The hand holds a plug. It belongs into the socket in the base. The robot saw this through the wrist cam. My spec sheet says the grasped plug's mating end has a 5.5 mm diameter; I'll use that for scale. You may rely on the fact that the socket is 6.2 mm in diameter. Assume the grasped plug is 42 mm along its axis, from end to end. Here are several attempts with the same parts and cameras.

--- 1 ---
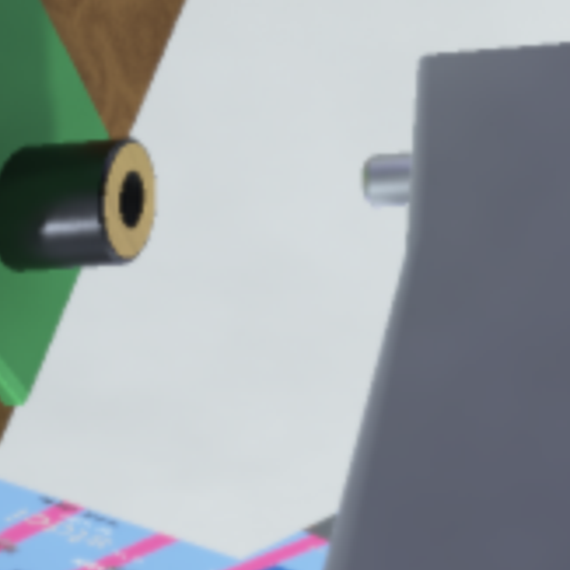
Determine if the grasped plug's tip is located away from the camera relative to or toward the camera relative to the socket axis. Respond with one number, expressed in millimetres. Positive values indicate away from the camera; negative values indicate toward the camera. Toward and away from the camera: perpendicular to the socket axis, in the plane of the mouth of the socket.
0.0

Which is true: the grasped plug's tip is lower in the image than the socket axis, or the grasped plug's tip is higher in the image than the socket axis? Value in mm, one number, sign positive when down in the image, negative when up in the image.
0.0

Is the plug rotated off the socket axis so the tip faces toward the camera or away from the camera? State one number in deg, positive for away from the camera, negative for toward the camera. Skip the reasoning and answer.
0

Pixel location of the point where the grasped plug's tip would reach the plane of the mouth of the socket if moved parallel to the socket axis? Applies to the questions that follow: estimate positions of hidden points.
[131, 199]

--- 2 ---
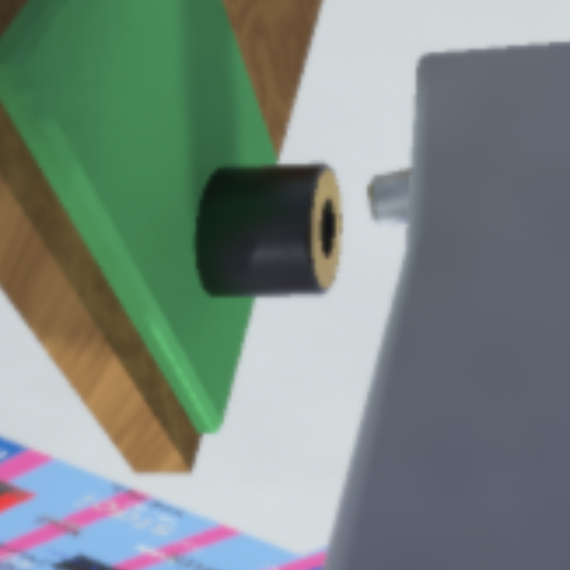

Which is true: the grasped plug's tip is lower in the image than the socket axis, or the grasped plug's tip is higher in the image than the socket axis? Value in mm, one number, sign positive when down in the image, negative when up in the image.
-2.4

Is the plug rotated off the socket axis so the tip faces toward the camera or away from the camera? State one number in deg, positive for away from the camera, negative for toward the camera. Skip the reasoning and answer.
-2

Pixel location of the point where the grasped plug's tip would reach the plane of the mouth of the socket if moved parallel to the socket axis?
[327, 204]

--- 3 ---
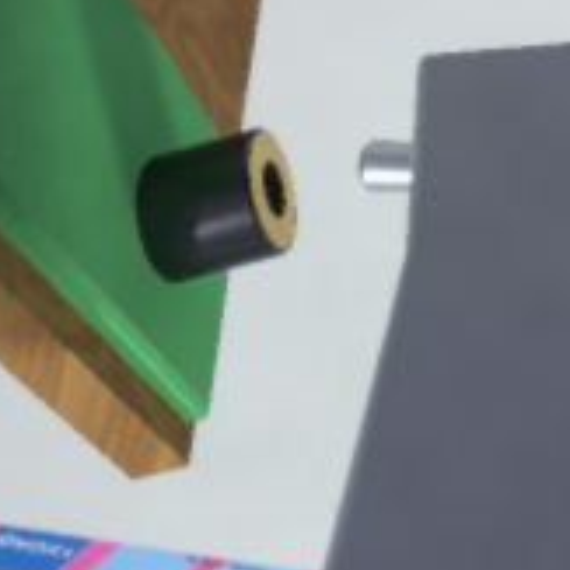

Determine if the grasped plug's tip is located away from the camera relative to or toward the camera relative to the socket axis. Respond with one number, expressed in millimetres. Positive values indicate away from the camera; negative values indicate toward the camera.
+5.0

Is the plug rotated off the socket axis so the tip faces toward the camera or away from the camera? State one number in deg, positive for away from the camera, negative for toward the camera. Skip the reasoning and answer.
+3

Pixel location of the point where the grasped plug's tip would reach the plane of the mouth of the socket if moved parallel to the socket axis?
[289, 185]

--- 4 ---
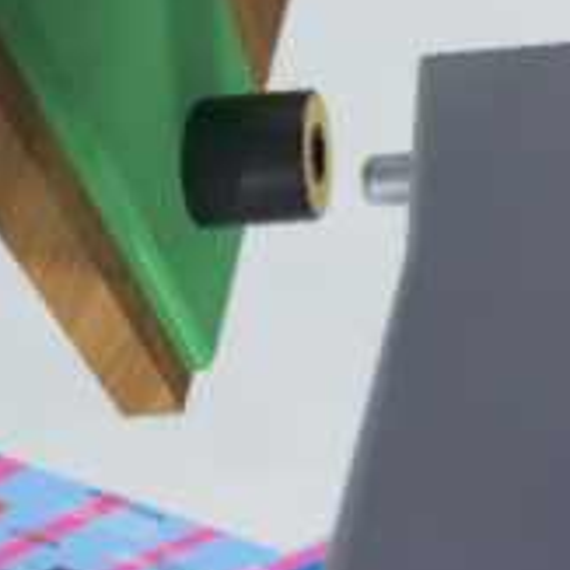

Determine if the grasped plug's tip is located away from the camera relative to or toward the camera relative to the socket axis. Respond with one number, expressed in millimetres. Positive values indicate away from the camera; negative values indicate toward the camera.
+4.8

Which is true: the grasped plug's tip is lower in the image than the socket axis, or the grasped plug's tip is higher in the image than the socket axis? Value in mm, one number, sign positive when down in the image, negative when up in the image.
+3.3

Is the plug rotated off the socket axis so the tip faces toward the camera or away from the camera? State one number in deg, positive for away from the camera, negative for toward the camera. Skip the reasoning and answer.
0

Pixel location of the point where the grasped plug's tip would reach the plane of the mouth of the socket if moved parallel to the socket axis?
[329, 184]

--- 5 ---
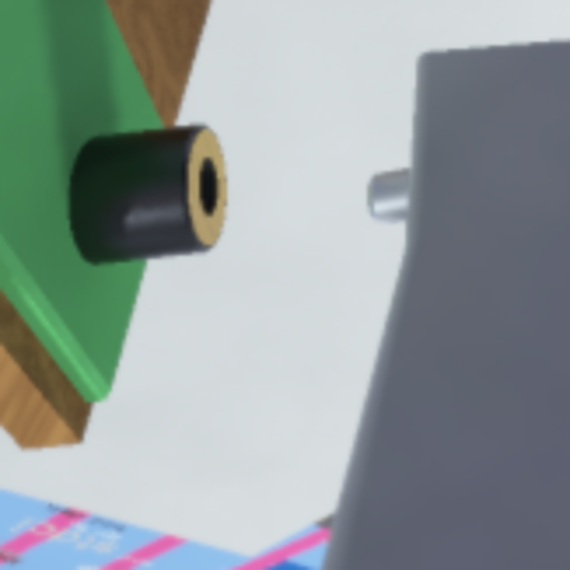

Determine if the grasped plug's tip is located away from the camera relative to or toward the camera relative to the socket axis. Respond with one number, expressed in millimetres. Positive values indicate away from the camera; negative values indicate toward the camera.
+2.5

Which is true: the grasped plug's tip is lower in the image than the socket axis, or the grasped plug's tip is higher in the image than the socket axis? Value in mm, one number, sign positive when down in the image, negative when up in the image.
+3.5

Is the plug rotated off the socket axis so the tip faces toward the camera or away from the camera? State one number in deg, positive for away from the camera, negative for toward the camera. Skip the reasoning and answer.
+5

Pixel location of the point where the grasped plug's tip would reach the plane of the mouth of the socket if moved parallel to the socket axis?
[217, 218]

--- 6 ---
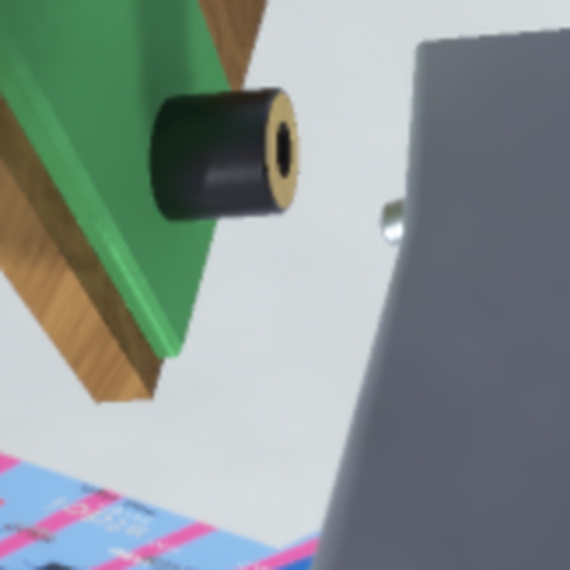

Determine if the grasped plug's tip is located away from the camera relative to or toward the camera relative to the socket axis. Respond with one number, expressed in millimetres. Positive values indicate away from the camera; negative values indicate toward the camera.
+7.0

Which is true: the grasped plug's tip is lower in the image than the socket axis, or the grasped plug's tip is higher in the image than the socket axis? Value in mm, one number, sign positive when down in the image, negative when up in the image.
+9.3

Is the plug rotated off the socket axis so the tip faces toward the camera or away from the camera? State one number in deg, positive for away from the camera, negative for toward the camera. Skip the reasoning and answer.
+15

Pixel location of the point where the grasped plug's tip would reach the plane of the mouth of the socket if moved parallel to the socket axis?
[302, 235]

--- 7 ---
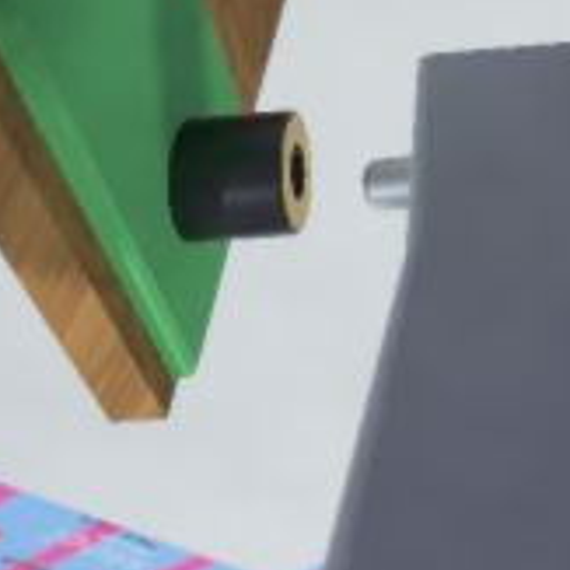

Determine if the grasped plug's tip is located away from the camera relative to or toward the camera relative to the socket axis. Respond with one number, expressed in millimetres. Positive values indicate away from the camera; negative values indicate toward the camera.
-0.5

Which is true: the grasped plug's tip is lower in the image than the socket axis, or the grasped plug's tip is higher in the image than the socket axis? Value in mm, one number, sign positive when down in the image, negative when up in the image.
+2.1

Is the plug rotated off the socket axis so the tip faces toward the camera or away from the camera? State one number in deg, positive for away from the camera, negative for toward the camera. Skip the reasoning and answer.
+2

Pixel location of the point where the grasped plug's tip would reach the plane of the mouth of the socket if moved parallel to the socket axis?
[296, 191]

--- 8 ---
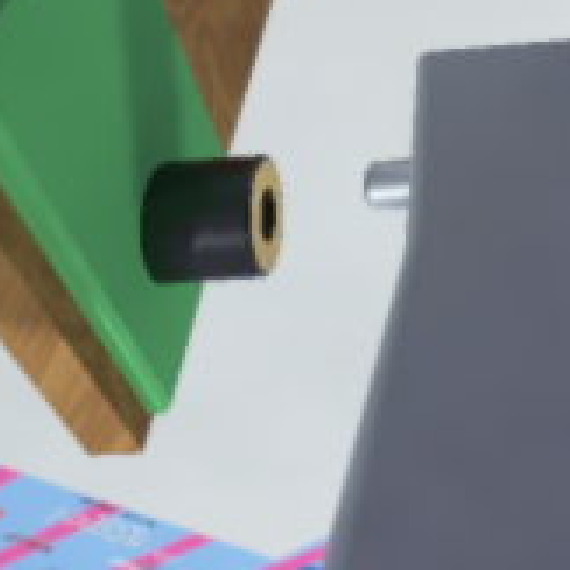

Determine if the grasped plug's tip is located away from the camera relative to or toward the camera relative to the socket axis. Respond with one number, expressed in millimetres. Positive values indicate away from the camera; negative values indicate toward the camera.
-2.8

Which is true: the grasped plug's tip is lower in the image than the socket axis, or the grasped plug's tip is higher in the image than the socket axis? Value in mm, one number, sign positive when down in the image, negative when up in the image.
-2.1

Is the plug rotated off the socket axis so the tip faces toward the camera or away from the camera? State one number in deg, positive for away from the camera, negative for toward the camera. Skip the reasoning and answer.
+6

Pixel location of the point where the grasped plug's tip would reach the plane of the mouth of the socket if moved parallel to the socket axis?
[260, 195]
